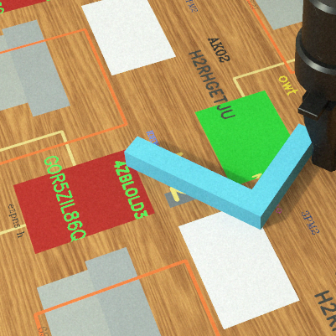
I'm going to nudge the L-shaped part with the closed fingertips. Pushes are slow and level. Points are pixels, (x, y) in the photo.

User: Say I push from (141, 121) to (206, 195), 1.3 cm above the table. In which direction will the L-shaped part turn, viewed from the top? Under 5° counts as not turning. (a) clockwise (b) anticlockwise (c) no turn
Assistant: b
